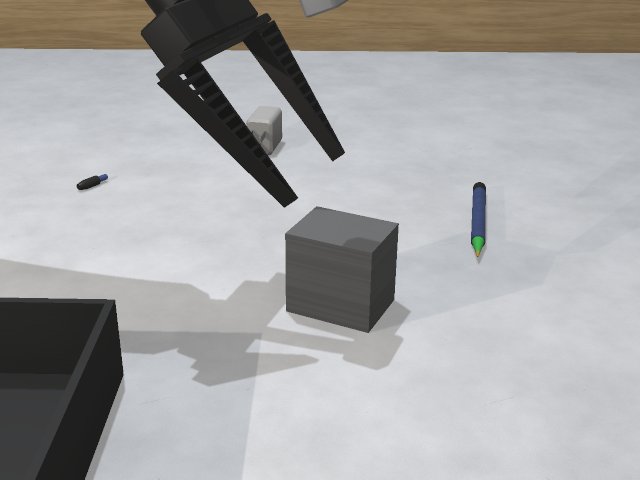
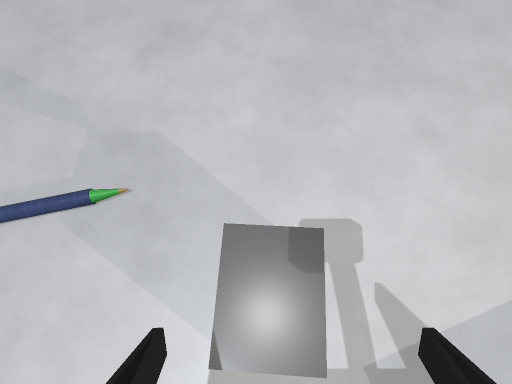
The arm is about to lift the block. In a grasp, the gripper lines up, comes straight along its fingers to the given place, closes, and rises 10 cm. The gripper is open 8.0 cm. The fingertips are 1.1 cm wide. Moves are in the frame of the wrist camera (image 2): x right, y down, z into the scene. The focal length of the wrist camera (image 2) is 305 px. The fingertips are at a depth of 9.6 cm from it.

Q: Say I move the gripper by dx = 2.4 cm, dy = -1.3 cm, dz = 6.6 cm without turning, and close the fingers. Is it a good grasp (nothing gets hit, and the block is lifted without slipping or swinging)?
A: No

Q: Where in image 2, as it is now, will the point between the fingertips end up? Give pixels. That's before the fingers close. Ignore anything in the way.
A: (323, 255)

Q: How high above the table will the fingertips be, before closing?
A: 4.0 cm
